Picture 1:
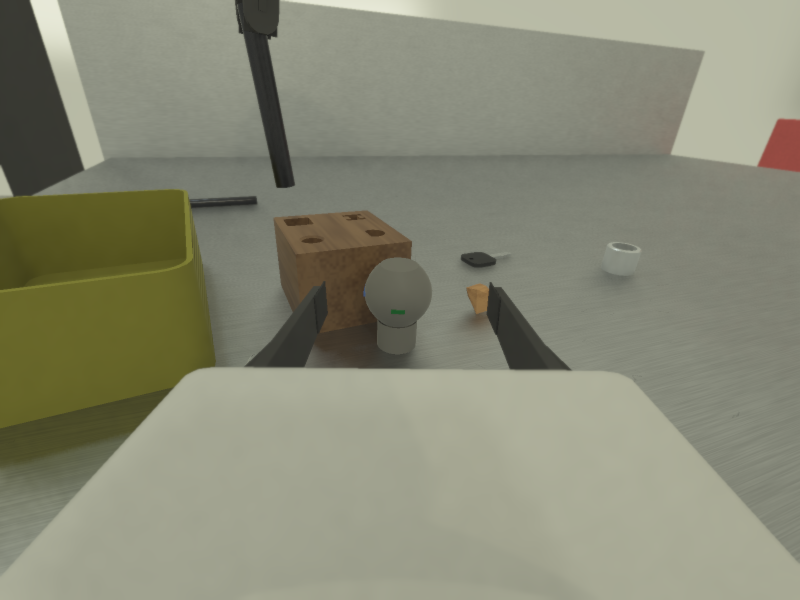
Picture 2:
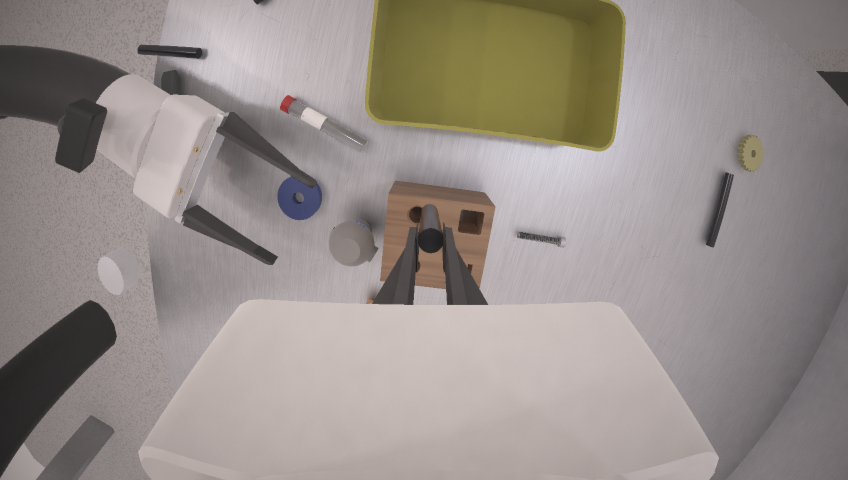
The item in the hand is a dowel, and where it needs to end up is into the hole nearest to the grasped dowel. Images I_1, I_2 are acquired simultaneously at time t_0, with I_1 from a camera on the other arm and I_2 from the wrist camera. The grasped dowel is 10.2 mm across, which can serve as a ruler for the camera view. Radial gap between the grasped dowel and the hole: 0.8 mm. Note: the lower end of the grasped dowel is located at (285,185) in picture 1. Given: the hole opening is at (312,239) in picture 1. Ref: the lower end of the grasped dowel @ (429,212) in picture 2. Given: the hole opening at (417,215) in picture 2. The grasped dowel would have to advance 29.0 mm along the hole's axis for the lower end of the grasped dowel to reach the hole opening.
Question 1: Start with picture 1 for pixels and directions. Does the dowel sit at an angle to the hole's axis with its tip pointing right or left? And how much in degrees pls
right, 6 degrees

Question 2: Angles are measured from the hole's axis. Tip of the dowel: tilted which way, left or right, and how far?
6° to the right

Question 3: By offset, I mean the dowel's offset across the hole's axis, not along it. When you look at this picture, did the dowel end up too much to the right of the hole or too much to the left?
left

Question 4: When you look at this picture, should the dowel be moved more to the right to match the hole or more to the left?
right

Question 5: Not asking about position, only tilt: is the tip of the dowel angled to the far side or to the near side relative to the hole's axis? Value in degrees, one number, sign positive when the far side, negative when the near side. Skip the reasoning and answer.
2

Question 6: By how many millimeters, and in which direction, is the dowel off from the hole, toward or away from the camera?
5 mm away from the camera

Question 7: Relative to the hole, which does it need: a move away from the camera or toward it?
toward
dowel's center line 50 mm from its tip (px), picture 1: (264,79)
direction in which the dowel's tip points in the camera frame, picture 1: [0.06, 0.86, 0.50]
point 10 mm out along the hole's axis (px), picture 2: (416,219)
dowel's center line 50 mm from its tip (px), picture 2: (430,227)
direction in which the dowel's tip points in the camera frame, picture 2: [0.01, -0.22, 0.98]
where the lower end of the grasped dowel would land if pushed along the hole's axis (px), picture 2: (429,201)
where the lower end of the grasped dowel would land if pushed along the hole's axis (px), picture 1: (290,237)
